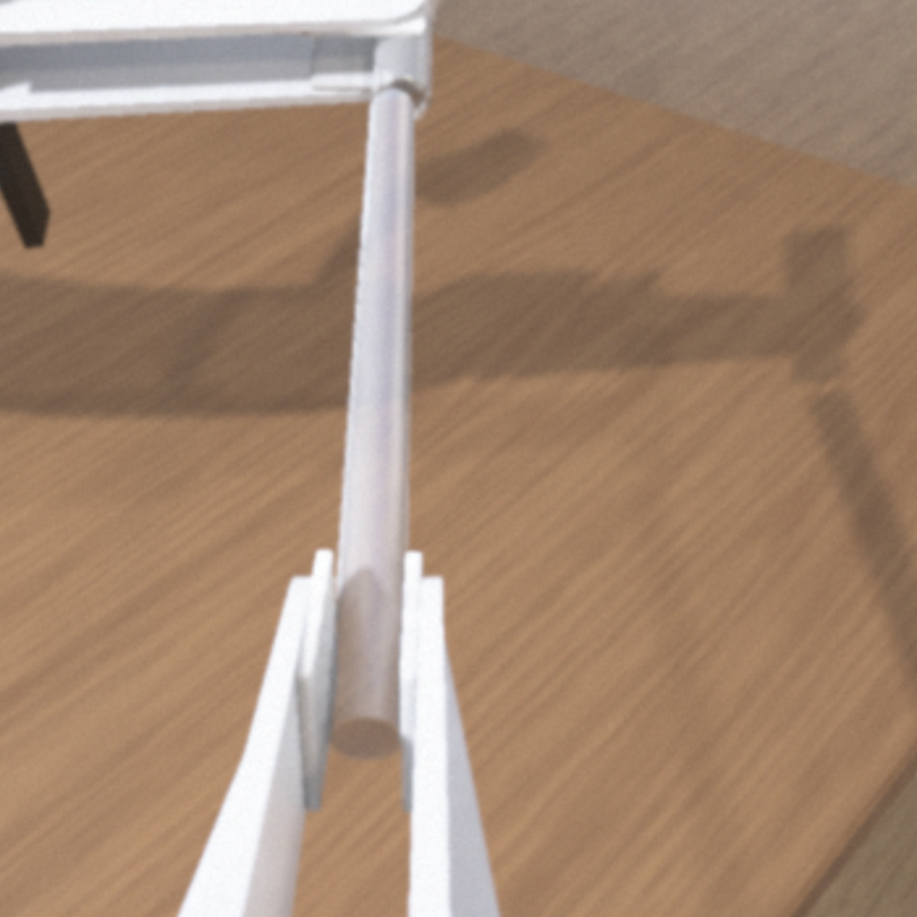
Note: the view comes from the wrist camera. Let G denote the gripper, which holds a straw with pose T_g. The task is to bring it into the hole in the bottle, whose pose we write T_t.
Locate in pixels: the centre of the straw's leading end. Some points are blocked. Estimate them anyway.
[392, 111]
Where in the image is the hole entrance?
[401, 101]
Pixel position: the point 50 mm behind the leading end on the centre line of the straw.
[387, 229]
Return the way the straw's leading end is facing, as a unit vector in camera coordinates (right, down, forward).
[0.00, -0.74, 0.67]
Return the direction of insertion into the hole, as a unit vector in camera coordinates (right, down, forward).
[0.02, -0.88, 0.47]
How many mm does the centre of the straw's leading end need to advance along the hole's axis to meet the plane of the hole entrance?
9 mm
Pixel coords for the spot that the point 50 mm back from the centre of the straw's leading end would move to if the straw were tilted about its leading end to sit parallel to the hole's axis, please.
[383, 279]
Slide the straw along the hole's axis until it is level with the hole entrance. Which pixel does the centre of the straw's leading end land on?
[394, 84]
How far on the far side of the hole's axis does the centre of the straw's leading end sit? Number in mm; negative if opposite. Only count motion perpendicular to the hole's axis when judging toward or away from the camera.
-5
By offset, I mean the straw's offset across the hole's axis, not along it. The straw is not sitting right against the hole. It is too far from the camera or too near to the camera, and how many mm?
Too near to the camera, by 5 mm.
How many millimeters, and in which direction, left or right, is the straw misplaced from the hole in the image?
2 mm, left
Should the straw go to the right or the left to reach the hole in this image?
The right
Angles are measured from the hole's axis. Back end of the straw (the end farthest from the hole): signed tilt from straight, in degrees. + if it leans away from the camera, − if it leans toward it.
-14°
